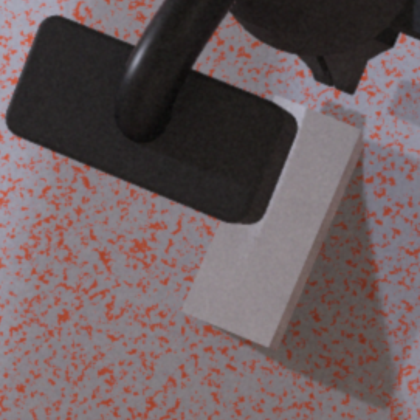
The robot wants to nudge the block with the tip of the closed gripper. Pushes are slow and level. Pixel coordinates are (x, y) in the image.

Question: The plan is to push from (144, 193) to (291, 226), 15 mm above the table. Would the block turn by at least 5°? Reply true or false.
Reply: false
